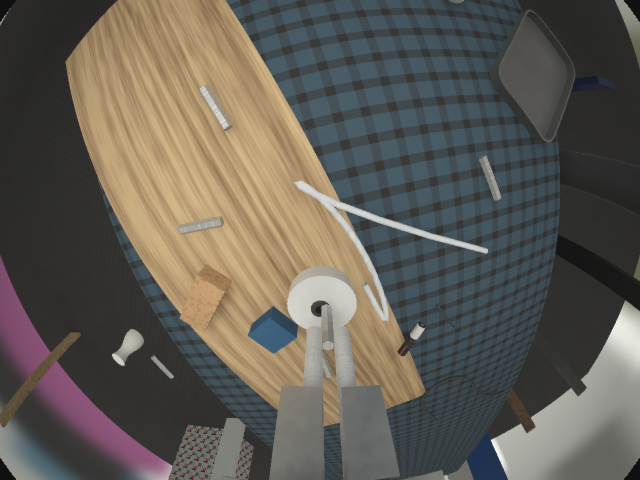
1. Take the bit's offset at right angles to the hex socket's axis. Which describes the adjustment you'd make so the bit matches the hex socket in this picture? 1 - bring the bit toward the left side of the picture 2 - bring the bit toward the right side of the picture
1
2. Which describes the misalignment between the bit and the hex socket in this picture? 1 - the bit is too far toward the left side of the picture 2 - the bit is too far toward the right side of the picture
2
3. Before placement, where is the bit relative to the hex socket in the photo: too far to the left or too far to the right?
It's too far to the right.
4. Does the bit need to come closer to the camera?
No.
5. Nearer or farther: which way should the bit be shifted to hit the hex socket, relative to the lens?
Farther
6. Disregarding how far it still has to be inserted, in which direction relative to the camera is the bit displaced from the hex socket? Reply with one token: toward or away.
toward
